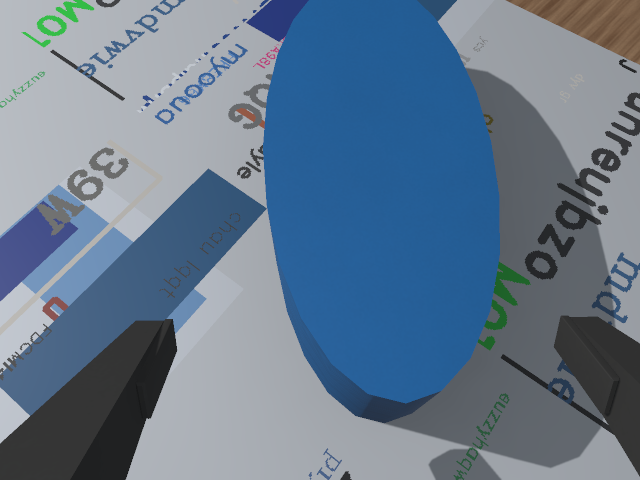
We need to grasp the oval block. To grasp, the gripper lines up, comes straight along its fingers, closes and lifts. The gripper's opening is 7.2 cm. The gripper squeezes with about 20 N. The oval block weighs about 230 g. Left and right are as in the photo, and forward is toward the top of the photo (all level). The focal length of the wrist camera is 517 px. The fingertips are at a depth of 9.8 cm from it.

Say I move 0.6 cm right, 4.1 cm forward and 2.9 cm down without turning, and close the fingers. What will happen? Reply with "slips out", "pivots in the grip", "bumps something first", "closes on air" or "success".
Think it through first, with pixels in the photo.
Open fingertips: (240, 214) and (503, 212)
Their height above the table: 3.1 cm
Way in: clear.
The fingers overlap it by 1.6 cm from their tips.
Width at the pads: 6.0 cm
Once gripped, the pads press on it head-on.
Weight: about 230 g
Center of mass: (370, 182)
The pads can hold that.
Answer: success

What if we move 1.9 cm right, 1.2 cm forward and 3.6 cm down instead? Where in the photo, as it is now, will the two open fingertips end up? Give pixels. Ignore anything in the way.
(287, 326) and (562, 324)
